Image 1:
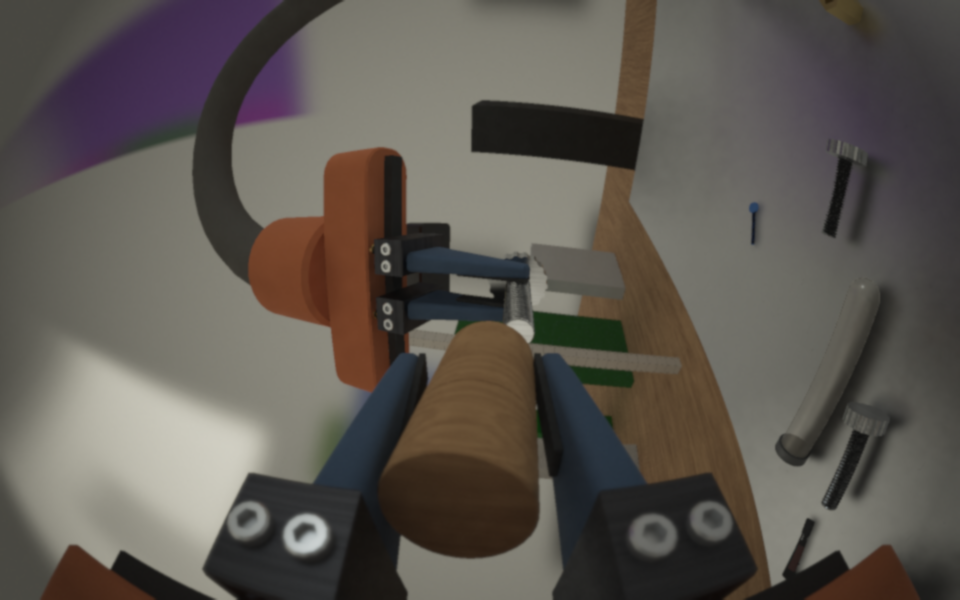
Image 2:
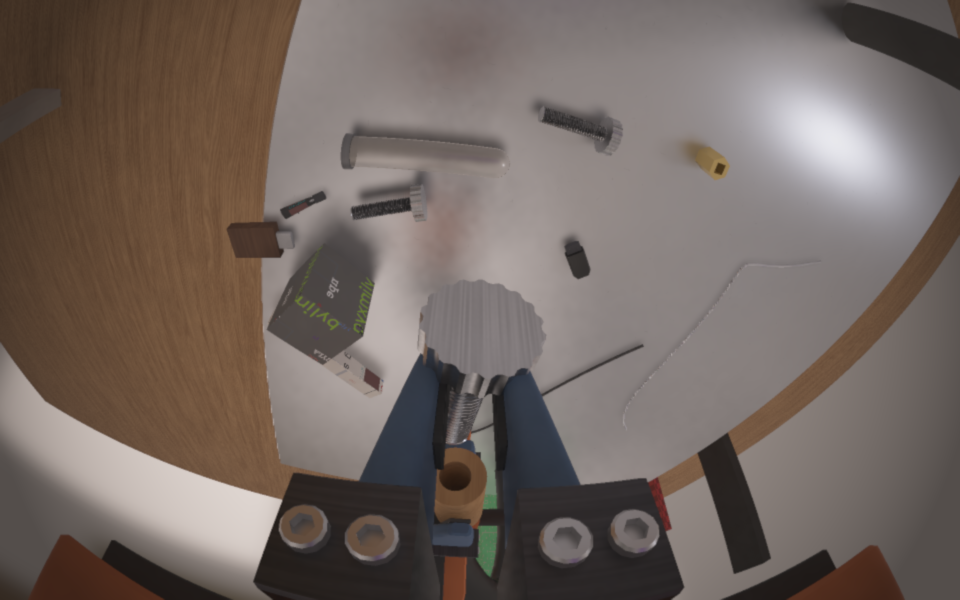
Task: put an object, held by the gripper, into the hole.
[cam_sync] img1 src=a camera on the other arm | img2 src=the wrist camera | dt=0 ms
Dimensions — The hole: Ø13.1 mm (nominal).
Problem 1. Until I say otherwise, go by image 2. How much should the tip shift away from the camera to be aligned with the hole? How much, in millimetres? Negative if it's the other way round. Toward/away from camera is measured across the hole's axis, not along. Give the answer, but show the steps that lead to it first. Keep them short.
Image 2: tip at (452, 430), hole at (455, 476)
Image 1: tip at (518, 333), hole at (489, 363)
Let g be the gap along the axis, d the offset away from image 2's camera, and s the offset to the right in image 2
s ≈ 0.7 mm
In image 2 it looks 16.2 mm out along the axis: 0.31 g + 0.95 d - 0.01 s = 16.2
In image 1 it looks 12.4 mm out along the axis: 0.42 g + 0.04 d + 0.91 s = 12.4
Solving: g = 27.2 mm, d = 8.2 mm
=> -8.2
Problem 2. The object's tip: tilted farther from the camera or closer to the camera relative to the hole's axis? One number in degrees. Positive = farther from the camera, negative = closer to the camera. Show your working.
Tip at (452, 430)
50 mm back along its center line: (478, 343)
If it were straight, that would be at (446, 338)
The difference has a component of 5.7 px closer to the camera
At about 3.26 px/mm, that's 5.7 / 3.26 = 1.7 mm
Its tail end leans asin(1.7 / 50) = 2° that way, so its tip points farther from the camera
=> 2
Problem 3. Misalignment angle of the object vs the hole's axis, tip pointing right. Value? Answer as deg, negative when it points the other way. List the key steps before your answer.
Tip at (452, 430)
50 mm back along its center line: (478, 343)
If it were straight, that would be at (446, 338)
The difference has a component of 31.4 px right
At about 4.21 px/mm, that's 31.4 / 4.21 = 7.5 mm
Its tail end leans asin(7.5 / 50) = 9° that way, so its tip points left
=> -9
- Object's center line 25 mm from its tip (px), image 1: (518, 305)
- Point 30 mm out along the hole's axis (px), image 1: (496, 329)
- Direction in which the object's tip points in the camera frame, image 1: [-0.09, 0.40, -0.91]
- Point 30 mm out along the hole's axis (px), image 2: (452, 448)
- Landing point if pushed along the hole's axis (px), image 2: (455, 457)
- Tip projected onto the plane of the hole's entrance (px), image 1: (517, 365)
